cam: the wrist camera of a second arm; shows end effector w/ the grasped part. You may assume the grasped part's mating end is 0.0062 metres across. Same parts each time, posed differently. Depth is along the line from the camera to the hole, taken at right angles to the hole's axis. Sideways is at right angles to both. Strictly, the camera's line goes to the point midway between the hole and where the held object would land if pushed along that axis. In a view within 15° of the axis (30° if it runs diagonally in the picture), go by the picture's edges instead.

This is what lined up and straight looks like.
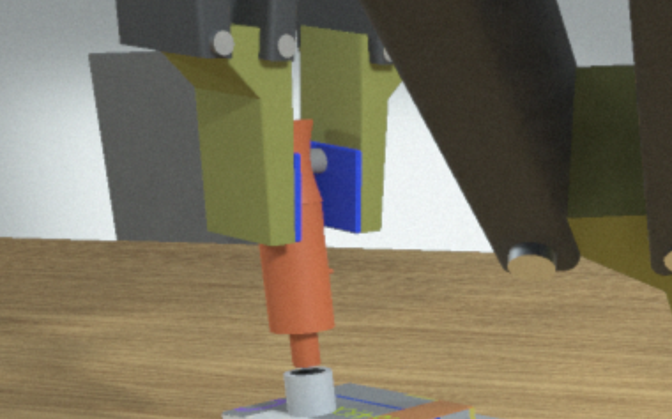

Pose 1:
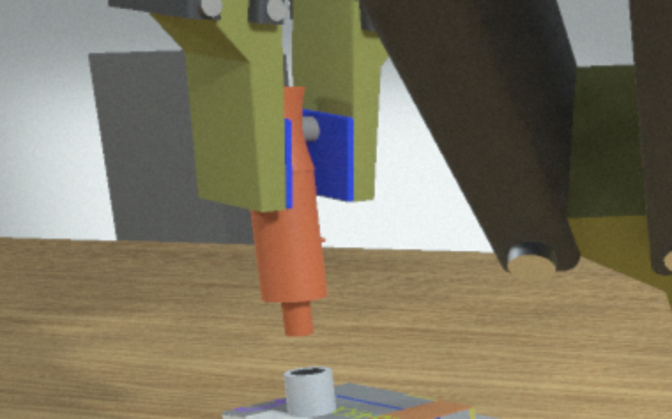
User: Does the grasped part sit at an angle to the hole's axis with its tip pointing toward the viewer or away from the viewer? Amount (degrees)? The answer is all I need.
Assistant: 0°
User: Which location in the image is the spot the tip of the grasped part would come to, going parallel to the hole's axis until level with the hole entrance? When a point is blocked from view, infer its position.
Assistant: (303, 371)

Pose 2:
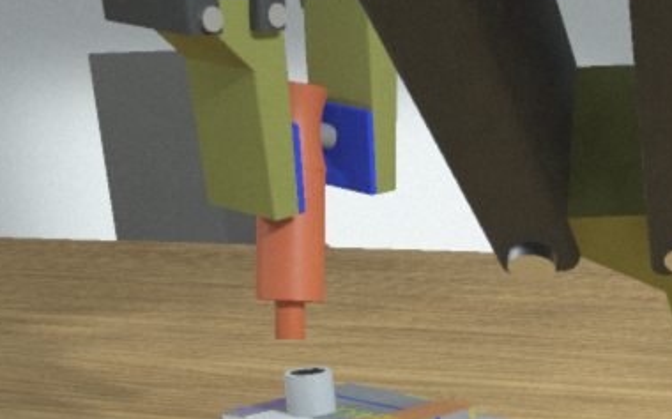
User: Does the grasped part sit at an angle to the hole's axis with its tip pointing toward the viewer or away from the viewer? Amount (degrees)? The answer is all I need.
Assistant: 10° toward
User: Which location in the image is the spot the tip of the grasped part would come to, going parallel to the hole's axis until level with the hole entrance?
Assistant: (294, 381)

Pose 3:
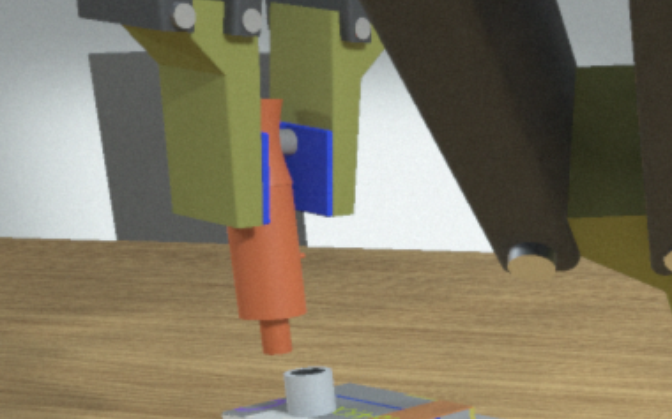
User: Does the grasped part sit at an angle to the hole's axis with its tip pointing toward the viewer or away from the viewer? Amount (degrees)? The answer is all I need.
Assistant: 0°
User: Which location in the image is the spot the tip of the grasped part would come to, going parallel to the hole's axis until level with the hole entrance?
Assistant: (281, 378)

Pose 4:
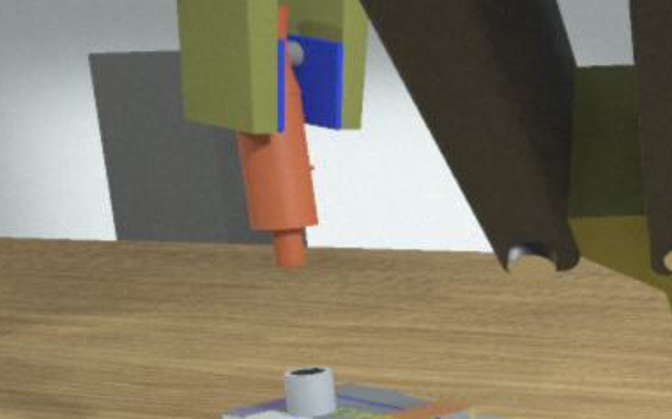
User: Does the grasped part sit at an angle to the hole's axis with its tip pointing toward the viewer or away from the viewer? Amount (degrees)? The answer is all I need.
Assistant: 2° toward
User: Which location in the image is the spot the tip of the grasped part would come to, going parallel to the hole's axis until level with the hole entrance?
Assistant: (304, 373)

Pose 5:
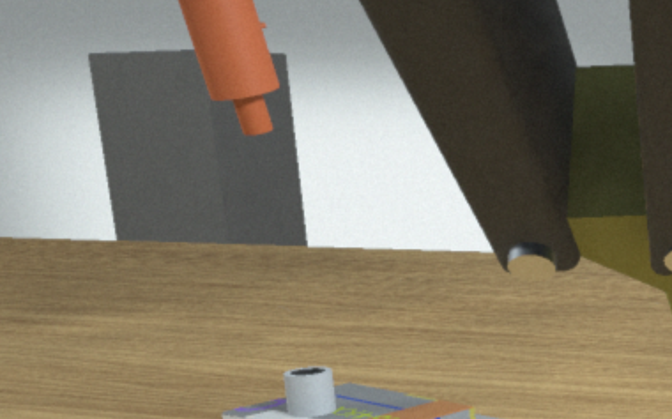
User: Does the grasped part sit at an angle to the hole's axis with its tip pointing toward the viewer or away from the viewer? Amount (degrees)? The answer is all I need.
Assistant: 9° away
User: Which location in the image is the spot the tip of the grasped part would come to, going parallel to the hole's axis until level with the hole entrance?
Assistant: (288, 375)

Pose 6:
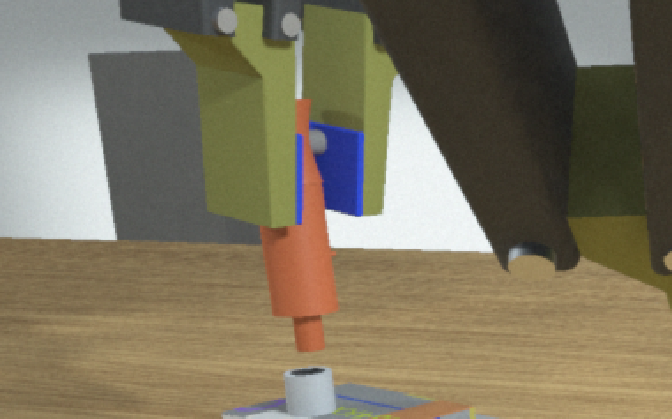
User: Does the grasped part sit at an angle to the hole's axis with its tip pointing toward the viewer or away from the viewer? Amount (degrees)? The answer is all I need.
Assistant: 1° toward
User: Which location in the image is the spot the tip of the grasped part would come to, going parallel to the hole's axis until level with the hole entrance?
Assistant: (314, 374)

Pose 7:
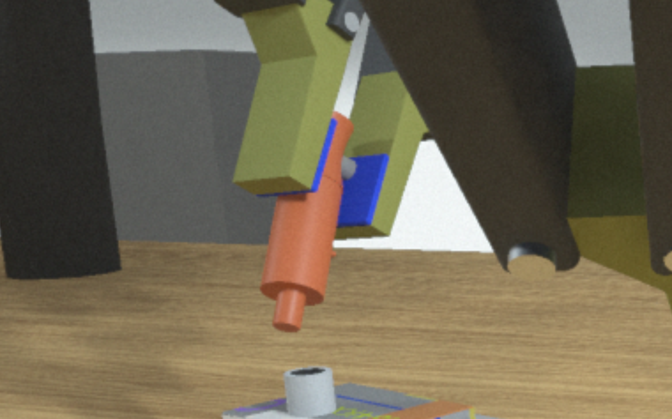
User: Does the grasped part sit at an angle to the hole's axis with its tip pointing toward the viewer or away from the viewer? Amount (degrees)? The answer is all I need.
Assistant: 31° toward
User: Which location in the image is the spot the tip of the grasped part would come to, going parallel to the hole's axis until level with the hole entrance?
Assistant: (291, 370)
